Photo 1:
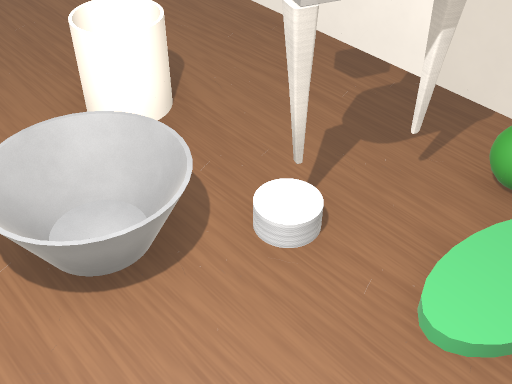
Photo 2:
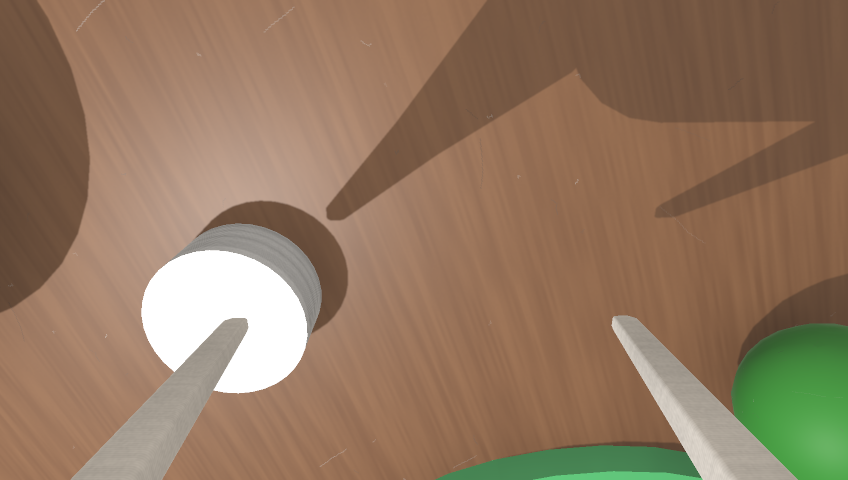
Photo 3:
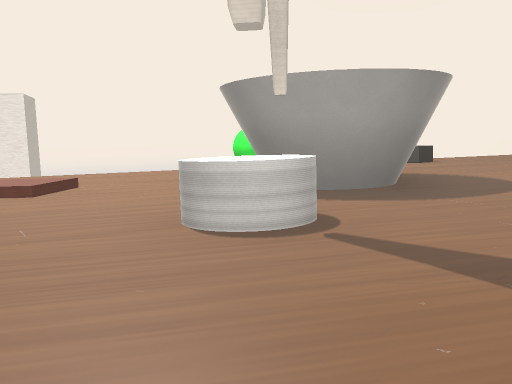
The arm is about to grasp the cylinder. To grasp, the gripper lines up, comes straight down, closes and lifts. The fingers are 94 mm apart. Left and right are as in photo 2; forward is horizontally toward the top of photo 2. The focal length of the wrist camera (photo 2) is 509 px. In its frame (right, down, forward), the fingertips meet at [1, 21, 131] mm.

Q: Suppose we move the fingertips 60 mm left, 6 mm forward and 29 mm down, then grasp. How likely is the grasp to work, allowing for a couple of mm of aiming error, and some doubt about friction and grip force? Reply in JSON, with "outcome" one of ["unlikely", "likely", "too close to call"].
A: {"outcome": "unlikely"}

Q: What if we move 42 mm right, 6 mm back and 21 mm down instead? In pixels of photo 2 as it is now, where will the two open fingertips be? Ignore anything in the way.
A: [412, 304] and [725, 302]
